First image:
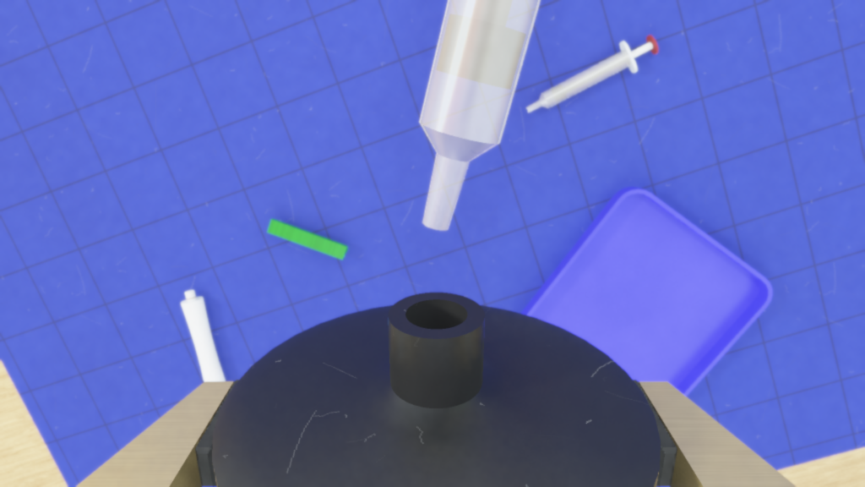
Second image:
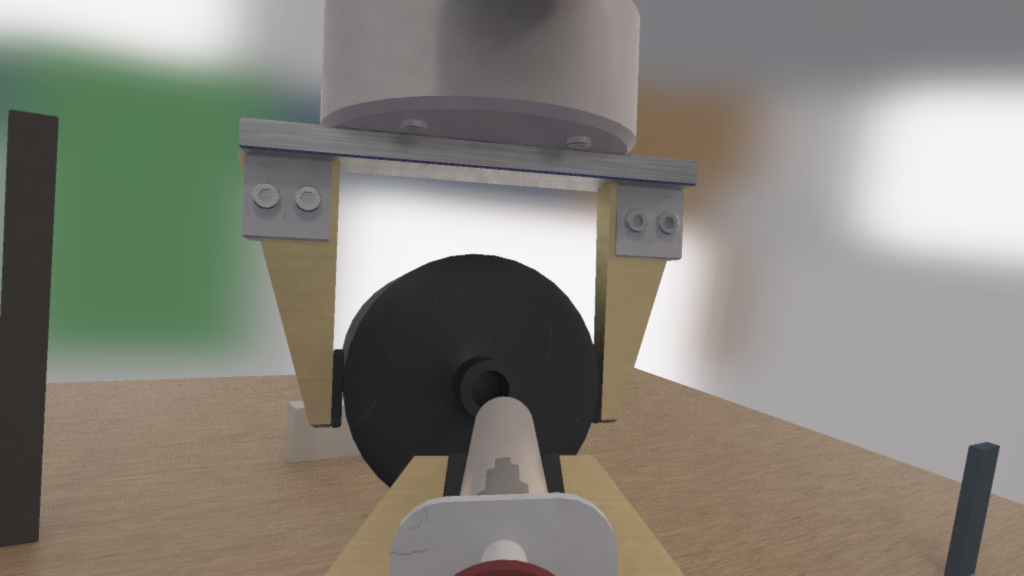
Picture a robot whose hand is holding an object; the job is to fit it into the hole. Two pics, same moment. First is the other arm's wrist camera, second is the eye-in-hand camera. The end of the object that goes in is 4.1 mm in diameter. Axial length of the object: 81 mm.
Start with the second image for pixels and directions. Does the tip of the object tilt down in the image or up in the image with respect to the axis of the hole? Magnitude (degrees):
Up, 3°
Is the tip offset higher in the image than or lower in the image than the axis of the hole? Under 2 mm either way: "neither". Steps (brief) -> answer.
Tip at (504, 412), hole at (490, 390)
Gap along the axis ≈ 10.7 mm
Pushed straight in, it lands at (490, 404)
Its miss has a component of 14.4 px down in the image
Scale that way ≈ 5.06 px/mm
Offset = 14.4 / 5.06 = 2.8 mm
So: Lower
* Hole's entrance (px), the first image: (436, 313)
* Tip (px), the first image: (435, 225)
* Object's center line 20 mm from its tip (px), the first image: (478, 60)
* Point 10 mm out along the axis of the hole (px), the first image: (436, 239)
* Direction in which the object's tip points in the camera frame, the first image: [-0.24, 0.92, 0.31]
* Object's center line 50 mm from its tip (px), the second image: (504, 500)
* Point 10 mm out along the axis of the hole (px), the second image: (502, 396)
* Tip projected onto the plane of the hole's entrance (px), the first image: (435, 303)
